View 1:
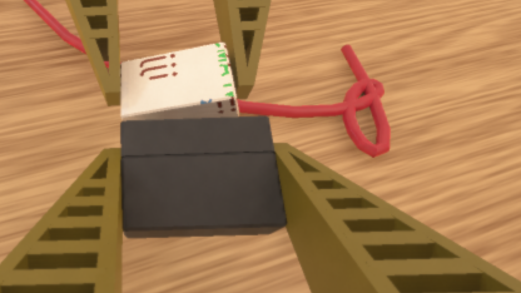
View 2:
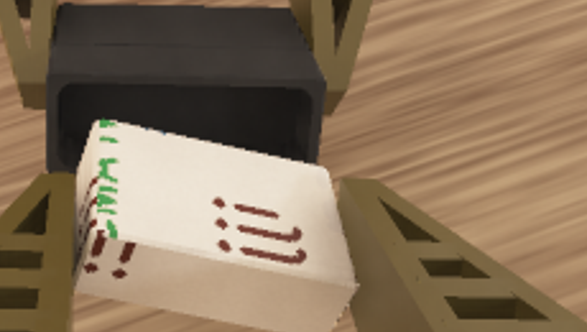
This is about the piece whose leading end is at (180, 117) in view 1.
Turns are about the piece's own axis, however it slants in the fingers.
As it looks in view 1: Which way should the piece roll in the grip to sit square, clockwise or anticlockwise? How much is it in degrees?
14° clockwise
